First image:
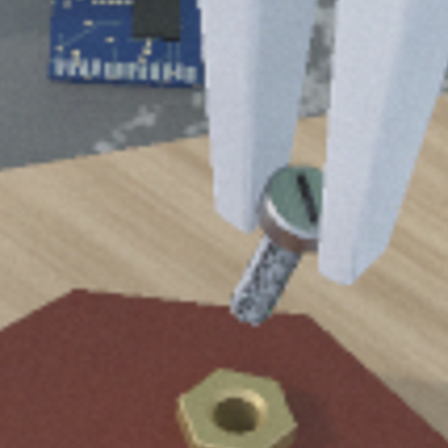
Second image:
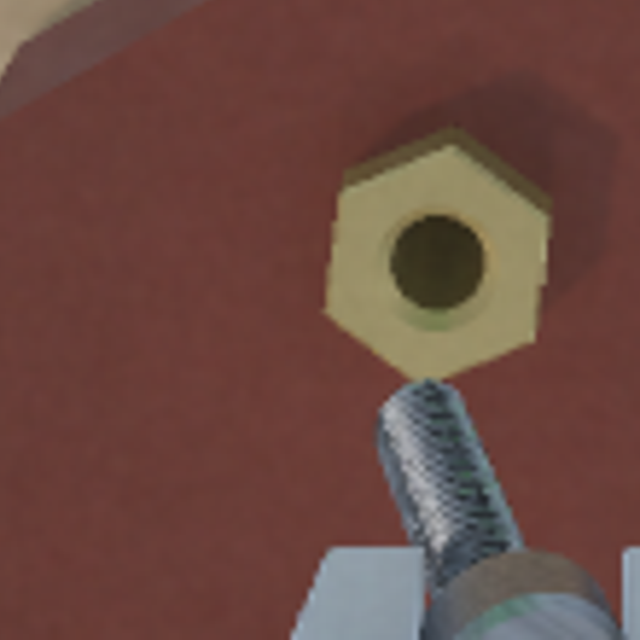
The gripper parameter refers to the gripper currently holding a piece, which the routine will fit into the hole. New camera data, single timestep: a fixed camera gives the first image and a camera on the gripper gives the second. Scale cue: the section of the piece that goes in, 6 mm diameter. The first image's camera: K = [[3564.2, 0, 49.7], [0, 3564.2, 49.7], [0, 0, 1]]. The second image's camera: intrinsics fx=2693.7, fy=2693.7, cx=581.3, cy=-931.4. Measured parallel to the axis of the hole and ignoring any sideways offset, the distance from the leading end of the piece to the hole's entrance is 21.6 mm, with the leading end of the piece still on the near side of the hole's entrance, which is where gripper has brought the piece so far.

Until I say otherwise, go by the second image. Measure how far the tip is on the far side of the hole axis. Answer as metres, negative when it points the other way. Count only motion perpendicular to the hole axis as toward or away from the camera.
-0.0001
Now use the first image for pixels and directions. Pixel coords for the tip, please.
[250, 306]
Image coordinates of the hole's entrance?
[237, 410]
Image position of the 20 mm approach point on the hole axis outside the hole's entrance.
[248, 314]
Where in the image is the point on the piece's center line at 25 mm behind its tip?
[302, 209]
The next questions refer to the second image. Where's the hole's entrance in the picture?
[437, 269]
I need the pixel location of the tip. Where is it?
[420, 424]
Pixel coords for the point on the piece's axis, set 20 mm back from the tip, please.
[497, 619]
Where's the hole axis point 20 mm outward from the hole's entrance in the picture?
[419, 413]
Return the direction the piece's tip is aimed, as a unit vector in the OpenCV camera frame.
[-0.27, -0.04, 0.96]
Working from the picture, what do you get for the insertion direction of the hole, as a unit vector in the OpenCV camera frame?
[0.00, 0.00, 1.00]
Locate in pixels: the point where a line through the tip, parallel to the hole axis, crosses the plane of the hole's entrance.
[438, 267]
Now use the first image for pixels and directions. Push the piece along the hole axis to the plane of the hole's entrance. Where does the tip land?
[238, 410]
